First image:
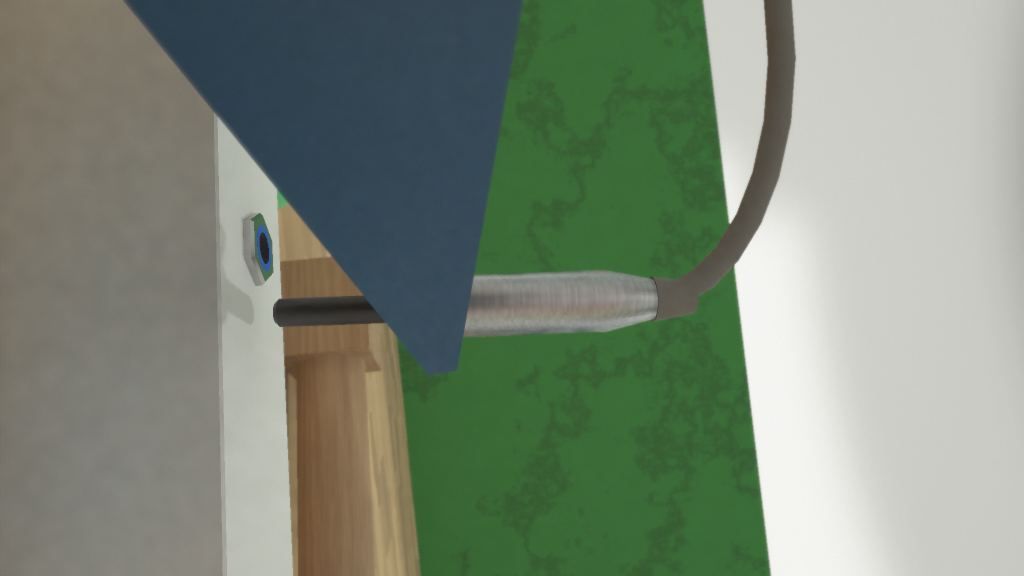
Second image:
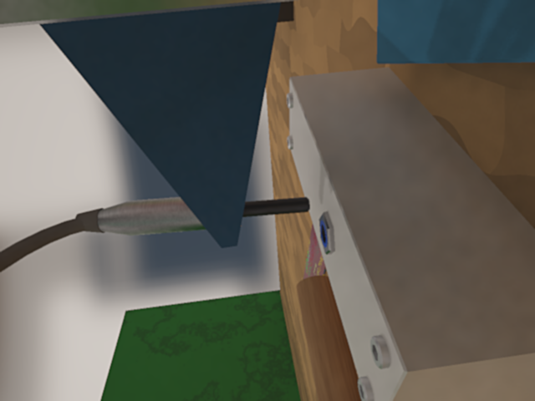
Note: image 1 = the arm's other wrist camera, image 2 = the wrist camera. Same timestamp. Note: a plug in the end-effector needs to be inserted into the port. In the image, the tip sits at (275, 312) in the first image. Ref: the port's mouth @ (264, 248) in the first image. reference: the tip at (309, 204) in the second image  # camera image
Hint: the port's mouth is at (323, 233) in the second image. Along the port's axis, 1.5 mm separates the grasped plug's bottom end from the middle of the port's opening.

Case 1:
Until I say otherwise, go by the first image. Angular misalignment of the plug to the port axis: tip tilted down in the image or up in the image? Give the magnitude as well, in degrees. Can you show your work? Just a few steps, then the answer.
Tip at (275, 312)
50 mm back along its center line: (630, 299)
If it were straight, that would be at (628, 276)
The difference has a component of 23.4 px down in the image
At about 6.91 px/mm, that's 23.4 / 6.91 = 3.4 mm
Its back end leans asin(3.4 / 50) = 4° that way, so its tip points up in the image
So: up, 4°
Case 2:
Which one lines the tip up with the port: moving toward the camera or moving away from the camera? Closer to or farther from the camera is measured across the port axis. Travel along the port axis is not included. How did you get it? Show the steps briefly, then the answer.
The first image: tip at (275, 312), port at (264, 248)
The second image: tip at (309, 204), port at (323, 233)
Let g be the gap along the axis, d the offset away from the first image's camera, and s the offset downward in the first image
s ≈ 9.2 mm
In the first image it looks 0.4 mm out along the axis: 0.97 g + 0.26 d - 0.01 s = 0.4
In the second image it looks -8.0 mm across the axis (down is positive): 0.84 d - 0.55 s = -8.0
Solving: g = 1.4 mm, d = -3.5 mm
So: away
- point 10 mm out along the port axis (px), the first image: (335, 241)
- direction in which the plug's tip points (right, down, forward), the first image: [-1.00, 0.04, -0.08]
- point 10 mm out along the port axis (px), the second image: (282, 239)
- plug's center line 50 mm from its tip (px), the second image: (114, 219)
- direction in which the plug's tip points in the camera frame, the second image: [1.00, -0.08, 0.00]
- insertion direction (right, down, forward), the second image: [0.99, -0.12, 0.06]
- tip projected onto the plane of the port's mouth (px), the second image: (314, 203)
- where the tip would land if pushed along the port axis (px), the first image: (264, 314)
